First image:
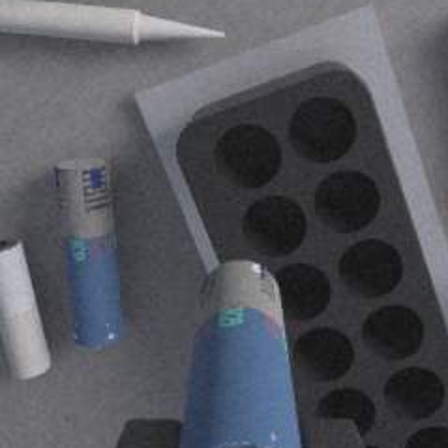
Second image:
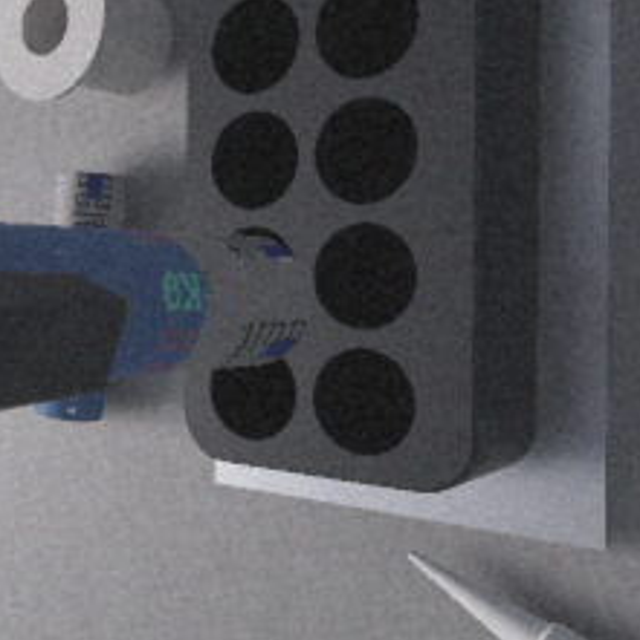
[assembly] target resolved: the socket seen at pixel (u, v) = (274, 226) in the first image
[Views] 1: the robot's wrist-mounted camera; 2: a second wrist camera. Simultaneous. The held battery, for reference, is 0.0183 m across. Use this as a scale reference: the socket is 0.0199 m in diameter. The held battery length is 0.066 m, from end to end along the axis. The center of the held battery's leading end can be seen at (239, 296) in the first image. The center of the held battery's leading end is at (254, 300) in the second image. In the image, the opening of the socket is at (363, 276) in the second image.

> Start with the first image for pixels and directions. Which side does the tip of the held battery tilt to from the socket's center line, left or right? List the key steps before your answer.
Tip at (239, 296)
50 mm back along its center line: (239, 433)
If it were straight, that would be at (226, 436)
The difference has a component of 13.3 px right
At about 6.38 px/mm, that's 13.3 / 6.38 = 2.1 mm
Its back end leans asin(2.1 / 50) = 2° that way, so its tip points left
=> left
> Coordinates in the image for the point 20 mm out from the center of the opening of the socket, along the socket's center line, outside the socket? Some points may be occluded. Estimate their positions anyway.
(275, 250)
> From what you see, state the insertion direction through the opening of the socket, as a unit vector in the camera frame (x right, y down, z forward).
[0.04, -0.27, 0.96]
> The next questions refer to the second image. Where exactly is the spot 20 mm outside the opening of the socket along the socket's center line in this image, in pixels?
(309, 276)
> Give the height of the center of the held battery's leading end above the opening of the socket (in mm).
50.2 mm
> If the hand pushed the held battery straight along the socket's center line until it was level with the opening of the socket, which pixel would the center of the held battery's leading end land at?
(404, 295)
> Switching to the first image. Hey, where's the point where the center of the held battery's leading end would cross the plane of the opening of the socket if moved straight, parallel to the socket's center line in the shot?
(246, 224)
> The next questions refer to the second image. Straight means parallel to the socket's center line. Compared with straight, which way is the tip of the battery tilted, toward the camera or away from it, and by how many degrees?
Toward the camera, 3°
